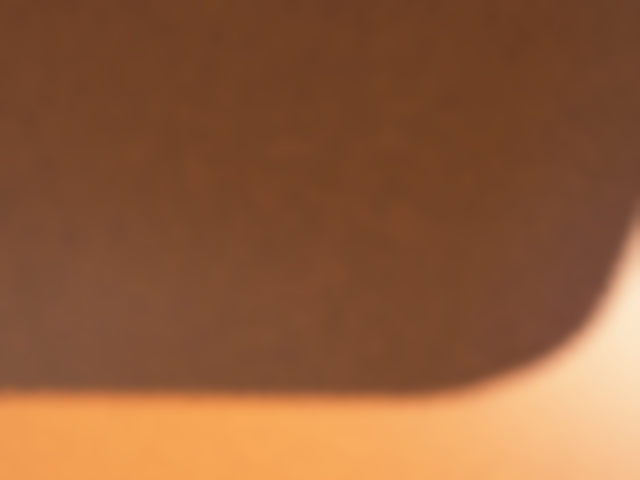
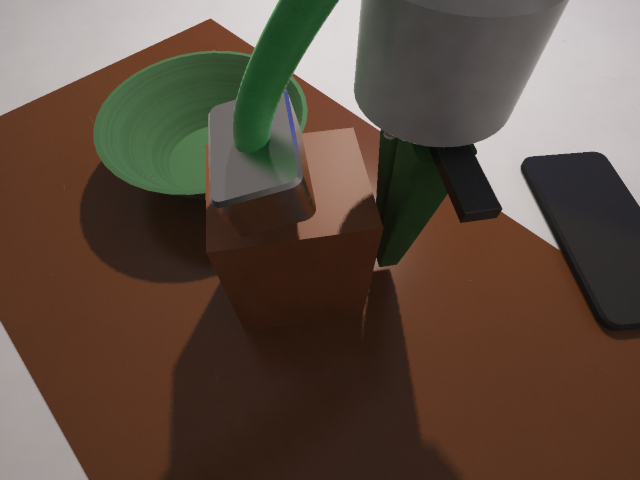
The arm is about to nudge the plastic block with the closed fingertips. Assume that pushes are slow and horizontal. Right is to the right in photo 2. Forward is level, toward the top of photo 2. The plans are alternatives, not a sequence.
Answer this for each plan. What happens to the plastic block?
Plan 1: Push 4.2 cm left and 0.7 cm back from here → It slides along with almost no turn.
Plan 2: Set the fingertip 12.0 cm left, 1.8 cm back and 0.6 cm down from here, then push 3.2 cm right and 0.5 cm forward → It slides along with almost no turn.
